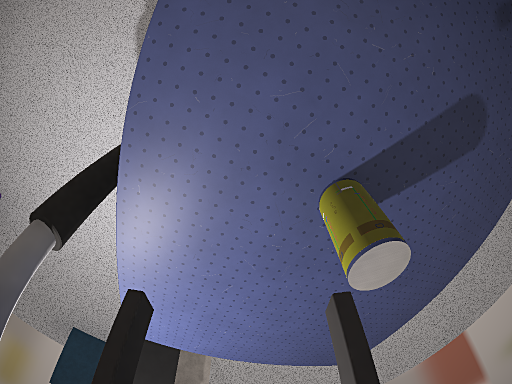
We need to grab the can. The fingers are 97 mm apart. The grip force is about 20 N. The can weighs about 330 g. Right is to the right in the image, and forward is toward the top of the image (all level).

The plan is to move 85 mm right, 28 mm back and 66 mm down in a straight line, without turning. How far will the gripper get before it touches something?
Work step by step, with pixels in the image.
Path of the gripper's tip: [236, 308] to [344, 253]
Height above the table: 182 mm to 116 mm
After 102 mm, a finger hits the can at [401, 243].
Answer: About 102 mm
